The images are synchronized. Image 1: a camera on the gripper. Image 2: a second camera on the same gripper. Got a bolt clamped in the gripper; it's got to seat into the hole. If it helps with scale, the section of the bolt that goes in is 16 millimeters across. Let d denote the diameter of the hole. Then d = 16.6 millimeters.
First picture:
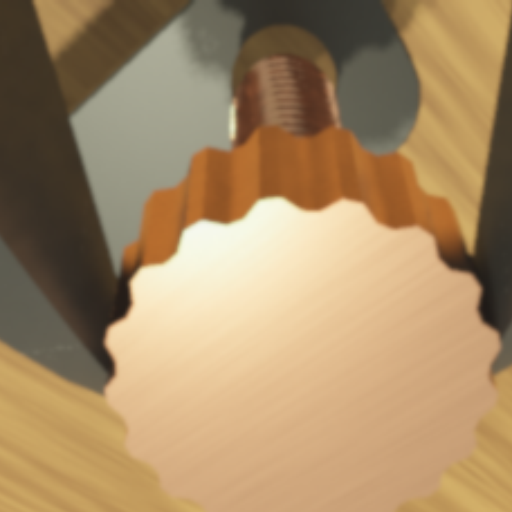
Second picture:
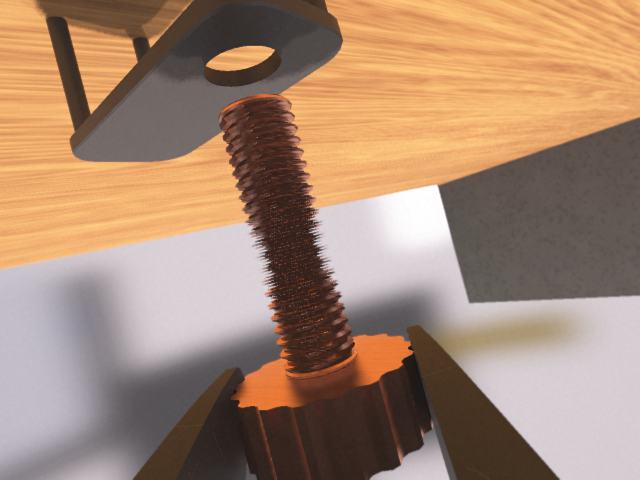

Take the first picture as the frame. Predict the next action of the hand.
It's lined up and straight, so guide it straight in.
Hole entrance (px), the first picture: (284, 88)
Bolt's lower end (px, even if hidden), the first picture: (285, 112)
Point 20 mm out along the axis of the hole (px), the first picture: (287, 144)
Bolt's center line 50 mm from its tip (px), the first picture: (297, 291)
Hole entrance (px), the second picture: (243, 68)
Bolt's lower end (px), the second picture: (254, 109)
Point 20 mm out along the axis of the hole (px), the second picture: (267, 159)
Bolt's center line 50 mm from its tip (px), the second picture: (315, 340)
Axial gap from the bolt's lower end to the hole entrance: 9.1 mm
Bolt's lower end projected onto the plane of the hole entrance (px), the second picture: (243, 67)
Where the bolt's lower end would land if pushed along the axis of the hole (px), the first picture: (284, 88)
